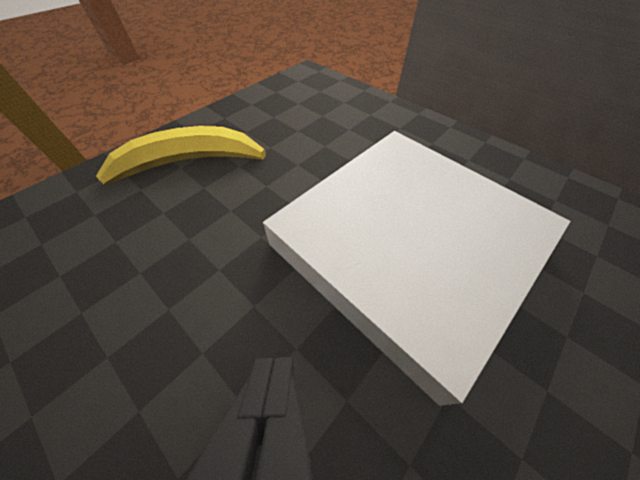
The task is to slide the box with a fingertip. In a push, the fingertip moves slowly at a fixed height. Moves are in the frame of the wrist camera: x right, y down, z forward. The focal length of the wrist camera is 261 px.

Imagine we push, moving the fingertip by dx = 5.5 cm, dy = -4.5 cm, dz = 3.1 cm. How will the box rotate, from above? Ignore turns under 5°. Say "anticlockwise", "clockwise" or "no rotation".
no rotation

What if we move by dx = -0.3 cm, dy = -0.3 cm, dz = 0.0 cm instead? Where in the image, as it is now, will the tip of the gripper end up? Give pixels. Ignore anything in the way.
[269, 365]
